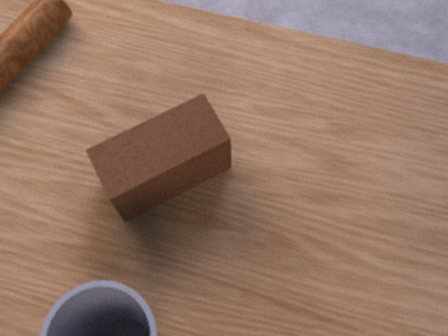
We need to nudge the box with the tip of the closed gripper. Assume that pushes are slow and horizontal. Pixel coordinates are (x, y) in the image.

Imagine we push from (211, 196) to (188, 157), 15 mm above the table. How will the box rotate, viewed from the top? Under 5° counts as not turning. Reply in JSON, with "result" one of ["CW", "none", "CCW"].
{"result": "CCW"}
